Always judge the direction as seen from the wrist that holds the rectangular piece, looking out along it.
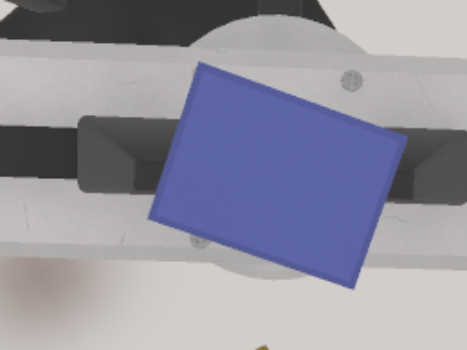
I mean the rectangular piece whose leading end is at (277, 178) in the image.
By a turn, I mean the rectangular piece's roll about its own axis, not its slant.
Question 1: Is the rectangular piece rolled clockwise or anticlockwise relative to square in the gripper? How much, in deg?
anticlockwise, 17°
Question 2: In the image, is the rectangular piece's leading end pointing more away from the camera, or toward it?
toward
